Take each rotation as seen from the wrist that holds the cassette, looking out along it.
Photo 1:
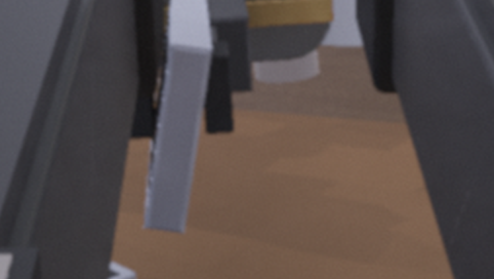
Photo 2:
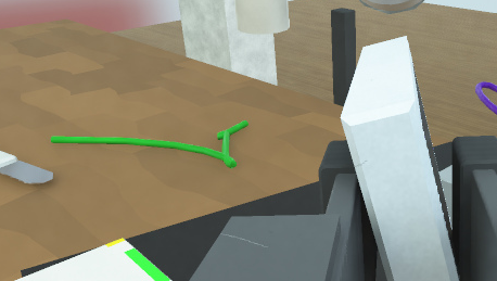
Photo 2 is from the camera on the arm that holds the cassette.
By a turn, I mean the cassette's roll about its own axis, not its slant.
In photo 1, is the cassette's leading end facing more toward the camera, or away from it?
toward

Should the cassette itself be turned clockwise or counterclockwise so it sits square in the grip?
clockwise
